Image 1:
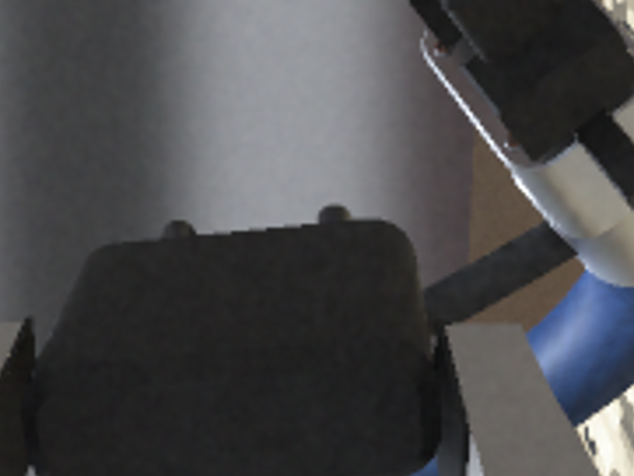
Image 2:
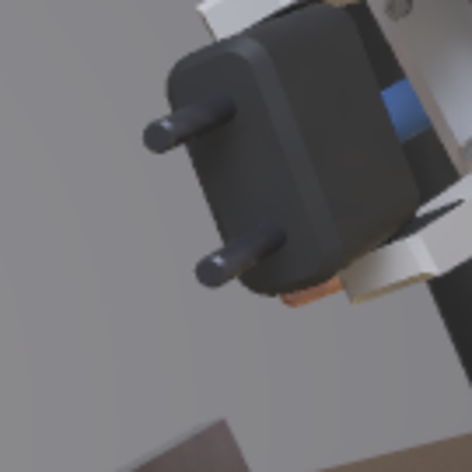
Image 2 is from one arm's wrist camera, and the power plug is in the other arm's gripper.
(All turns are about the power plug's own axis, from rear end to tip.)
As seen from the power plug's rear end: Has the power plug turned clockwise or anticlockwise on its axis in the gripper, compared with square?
Anticlockwise
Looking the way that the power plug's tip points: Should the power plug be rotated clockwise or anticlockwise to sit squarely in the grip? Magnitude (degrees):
Clockwise, 6.6°
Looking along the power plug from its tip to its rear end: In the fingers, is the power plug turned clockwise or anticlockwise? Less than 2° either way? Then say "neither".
Clockwise
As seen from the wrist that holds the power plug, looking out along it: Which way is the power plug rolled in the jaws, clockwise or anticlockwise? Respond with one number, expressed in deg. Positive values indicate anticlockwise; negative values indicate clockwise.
+6.6
